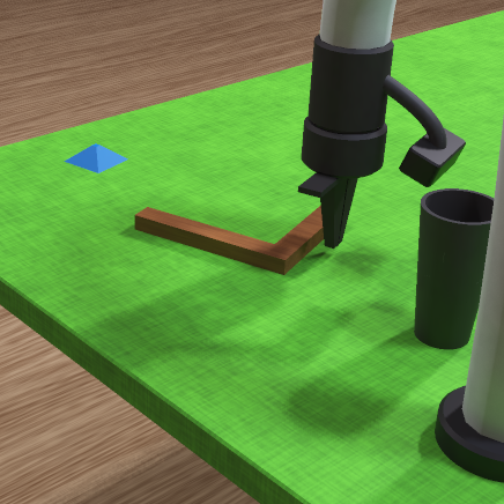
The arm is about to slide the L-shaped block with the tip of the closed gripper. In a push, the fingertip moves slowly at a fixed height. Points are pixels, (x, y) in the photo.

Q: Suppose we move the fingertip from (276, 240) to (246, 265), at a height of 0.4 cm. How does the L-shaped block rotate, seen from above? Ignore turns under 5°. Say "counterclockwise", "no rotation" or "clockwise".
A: clockwise
